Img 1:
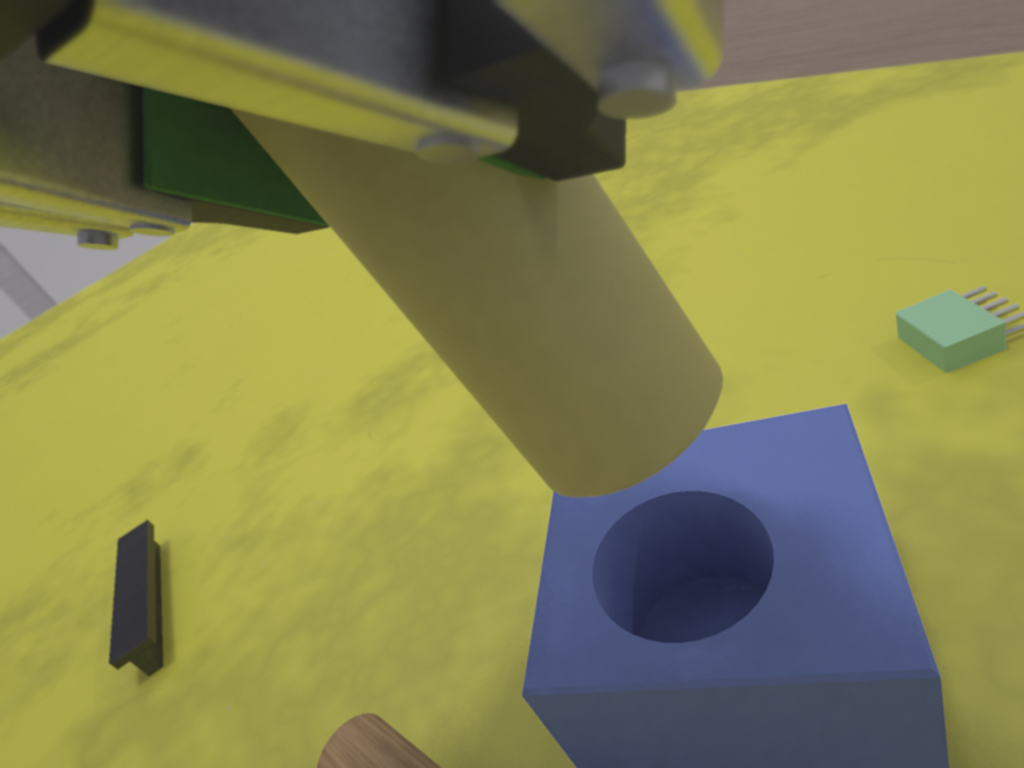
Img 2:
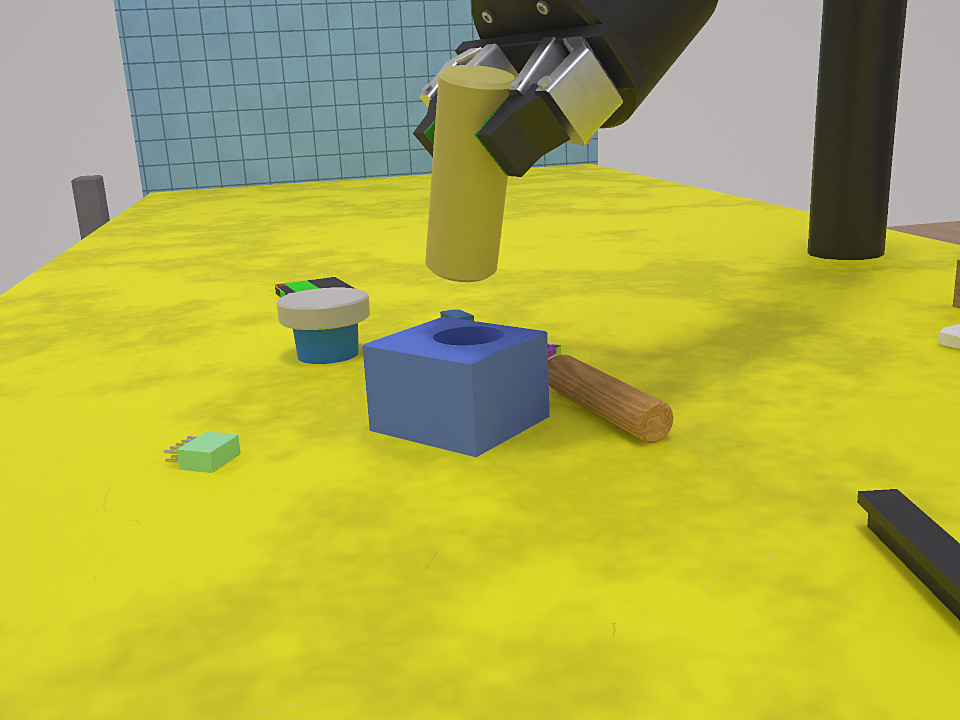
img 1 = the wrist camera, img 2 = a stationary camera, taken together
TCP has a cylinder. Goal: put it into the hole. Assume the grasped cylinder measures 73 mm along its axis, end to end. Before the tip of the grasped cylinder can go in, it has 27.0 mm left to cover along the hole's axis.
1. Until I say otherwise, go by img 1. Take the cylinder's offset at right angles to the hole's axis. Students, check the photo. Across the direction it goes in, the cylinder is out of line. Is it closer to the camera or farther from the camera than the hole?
Farther
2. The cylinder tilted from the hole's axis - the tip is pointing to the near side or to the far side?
near side
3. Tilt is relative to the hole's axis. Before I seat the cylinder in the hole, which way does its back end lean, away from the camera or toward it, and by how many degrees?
Away from the camera, by 10.4 degrees.
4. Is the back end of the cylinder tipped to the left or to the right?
left
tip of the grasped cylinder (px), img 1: (633, 428)
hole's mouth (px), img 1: (678, 559)
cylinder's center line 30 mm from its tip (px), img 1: (500, 249)
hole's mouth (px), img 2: (468, 335)
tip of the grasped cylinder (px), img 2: (461, 268)
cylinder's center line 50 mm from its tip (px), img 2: (473, 140)
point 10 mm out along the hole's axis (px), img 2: (467, 310)
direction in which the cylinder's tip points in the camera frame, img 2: [-0.10, 0.86, 0.51]
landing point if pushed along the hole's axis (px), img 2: (464, 336)
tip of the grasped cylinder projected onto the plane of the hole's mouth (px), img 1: (684, 552)
